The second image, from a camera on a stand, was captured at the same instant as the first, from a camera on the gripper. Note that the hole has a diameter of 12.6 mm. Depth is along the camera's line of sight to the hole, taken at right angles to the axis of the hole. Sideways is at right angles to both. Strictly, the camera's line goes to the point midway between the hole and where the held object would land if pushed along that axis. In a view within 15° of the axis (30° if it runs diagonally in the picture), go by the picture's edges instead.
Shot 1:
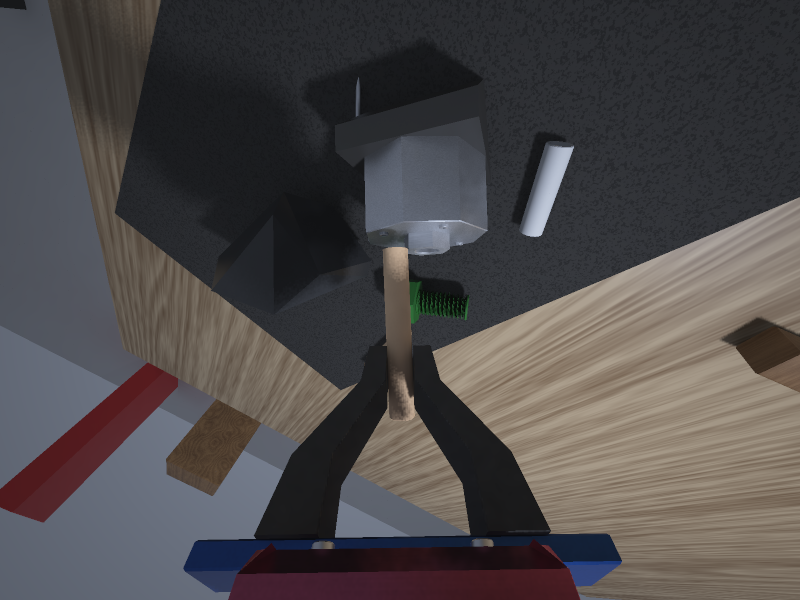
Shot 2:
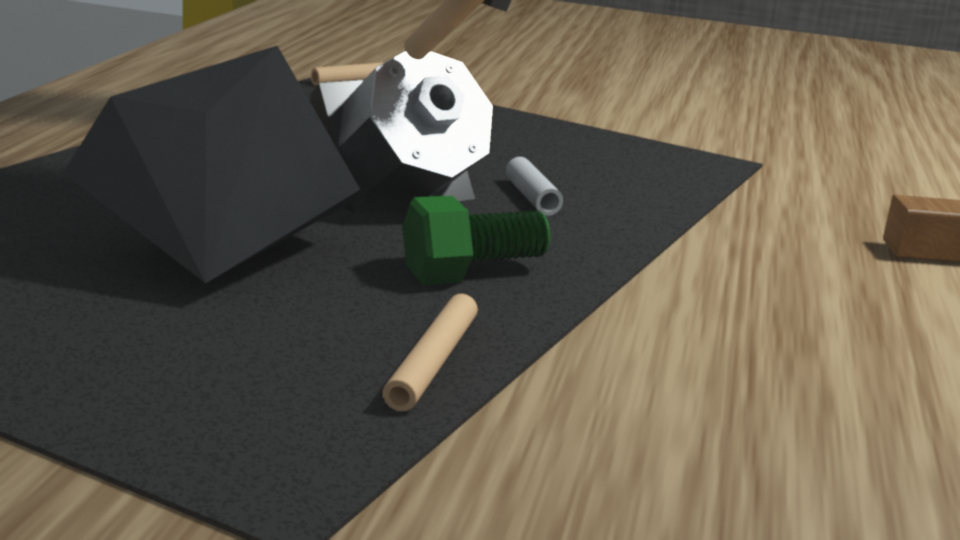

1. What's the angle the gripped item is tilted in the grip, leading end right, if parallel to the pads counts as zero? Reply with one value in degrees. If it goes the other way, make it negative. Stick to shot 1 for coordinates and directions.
-1.5

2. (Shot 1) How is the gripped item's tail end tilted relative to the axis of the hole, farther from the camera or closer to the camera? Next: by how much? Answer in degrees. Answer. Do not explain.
0.1° farther

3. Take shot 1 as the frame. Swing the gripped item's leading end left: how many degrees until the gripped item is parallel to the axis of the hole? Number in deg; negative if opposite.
-1.0

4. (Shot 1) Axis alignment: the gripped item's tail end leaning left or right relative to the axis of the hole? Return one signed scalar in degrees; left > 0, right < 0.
-1.0

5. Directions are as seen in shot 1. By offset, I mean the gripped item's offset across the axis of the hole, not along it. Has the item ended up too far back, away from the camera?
No

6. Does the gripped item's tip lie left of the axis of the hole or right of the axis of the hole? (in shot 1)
left

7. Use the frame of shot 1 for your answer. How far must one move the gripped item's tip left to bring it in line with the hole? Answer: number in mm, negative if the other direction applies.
-15.1
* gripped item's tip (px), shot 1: (395, 249)
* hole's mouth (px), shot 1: (426, 251)
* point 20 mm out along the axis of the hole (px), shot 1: (427, 289)
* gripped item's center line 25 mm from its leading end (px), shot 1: (397, 304)
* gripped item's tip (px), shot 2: (415, 48)
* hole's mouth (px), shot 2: (442, 97)
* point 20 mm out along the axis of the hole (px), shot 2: (463, 78)
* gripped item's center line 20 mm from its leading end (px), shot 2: (436, 28)
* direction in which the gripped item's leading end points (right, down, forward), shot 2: [-0.49, 0.29, 0.82]
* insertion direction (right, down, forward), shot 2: [-0.48, 0.29, 0.83]
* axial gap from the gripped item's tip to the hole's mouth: 2.5 mm
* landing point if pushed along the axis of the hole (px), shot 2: (413, 50)
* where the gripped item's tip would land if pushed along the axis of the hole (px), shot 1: (395, 244)
